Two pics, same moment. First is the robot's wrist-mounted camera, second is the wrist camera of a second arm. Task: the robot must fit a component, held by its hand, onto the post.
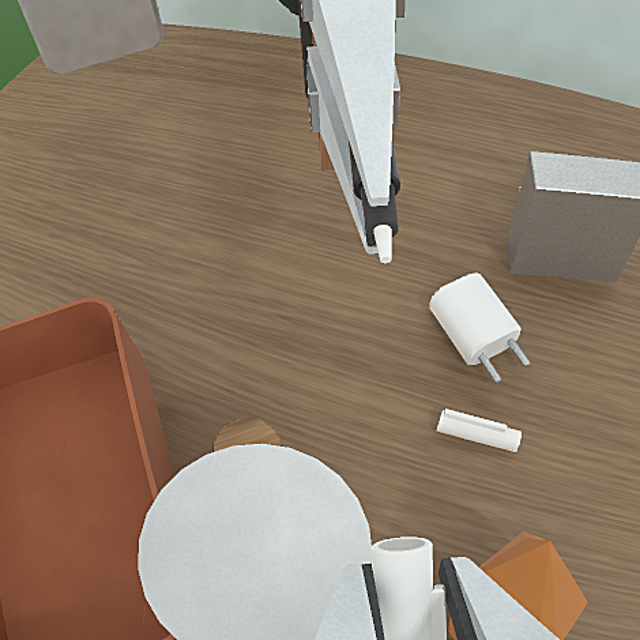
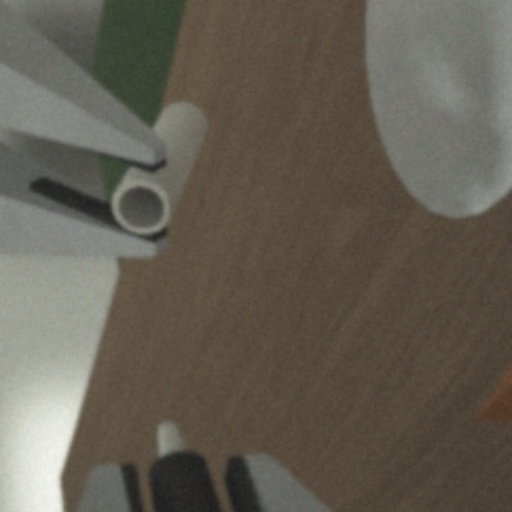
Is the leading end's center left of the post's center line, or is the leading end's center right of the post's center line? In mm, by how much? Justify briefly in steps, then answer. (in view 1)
Leading end at x=401, y=544, post at x=385, y=260
Gap along the axis ≈ 57.3 mm
Pushed straight on, it lands at x=380, y=273
Its miss has a component of 6.6 px left
Scale that way ≈ 4.67 px/mm
Offset = 6.6 / 4.67 = 1.4 mm
Answer: 1.4 mm left
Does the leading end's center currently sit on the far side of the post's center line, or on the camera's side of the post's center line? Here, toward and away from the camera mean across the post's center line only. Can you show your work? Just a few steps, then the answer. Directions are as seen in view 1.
View 1: leading end at x=401, y=544, post at x=385, y=260
View 2: leading end at x=141, y=208, post at x=167, y=428
Let g be the gap along the axis, d the offset away from view 1's camera, and s the offset to the right in view 1
s ≈ -1.4 mm
In view 1 it looks 50.2 mm out along the axis: 0.83 g + 0.56 d = 50.2
In view 2 it looks 5.1 mm across the axis (right is positive): 0.92 d - 0.38 s = 5.1
Solving: g = 57.1 mm, d = 5.0 mm
Answer: far side
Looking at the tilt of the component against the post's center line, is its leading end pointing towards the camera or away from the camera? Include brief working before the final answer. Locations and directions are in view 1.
If it were straight, the component would be seen about 83° from end-on
It's seen about 105° from end-on
Its back end leans 105 - 83 = 22° away from the camera, so its leading end points towards the camera
Answer: towards
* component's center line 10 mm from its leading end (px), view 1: x=403, y=595
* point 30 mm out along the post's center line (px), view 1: x=399, y=394
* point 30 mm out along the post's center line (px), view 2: x=135, y=298
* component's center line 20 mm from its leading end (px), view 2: x=163, y=164
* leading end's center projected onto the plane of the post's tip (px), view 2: x=207, y=421
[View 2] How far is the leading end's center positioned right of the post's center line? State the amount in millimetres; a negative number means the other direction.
5.0
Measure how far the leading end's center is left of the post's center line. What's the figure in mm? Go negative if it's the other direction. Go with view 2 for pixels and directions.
-5.0
